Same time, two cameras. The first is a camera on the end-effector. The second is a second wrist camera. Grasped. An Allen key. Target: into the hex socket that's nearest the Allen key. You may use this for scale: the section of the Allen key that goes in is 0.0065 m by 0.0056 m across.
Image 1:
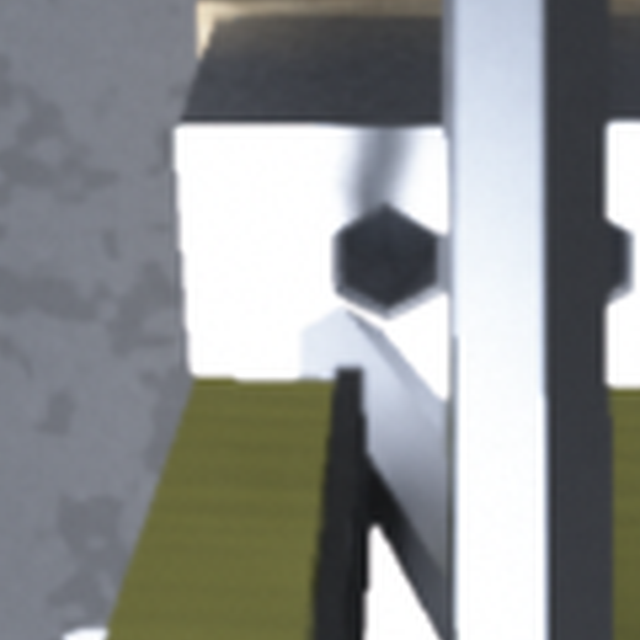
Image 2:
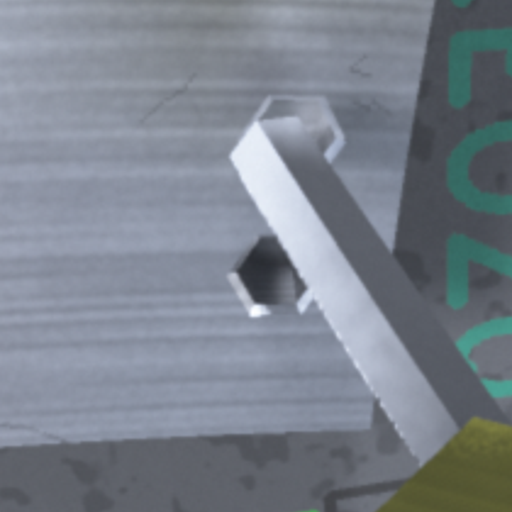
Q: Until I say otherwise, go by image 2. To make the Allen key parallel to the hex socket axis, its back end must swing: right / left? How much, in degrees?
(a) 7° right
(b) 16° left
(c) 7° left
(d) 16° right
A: b
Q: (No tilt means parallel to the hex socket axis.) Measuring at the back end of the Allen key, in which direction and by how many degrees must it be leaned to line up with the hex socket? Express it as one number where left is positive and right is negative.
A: +16°
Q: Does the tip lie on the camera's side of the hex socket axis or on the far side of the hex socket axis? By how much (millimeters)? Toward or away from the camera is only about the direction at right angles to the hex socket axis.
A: camera's side, 3.1 mm
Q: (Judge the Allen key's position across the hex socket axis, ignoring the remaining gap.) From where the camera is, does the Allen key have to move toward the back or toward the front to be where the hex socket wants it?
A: back
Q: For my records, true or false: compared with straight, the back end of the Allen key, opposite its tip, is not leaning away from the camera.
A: False
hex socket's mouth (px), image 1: (387, 264)
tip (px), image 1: (339, 352)
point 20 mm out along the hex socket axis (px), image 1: (367, 410)
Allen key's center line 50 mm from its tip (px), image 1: (442, 504)
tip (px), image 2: (268, 147)
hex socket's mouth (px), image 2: (291, 140)
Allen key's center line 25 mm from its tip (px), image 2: (410, 364)
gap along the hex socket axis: 7.9 mm
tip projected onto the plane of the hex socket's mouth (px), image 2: (265, 109)
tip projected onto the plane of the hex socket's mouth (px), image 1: (348, 297)
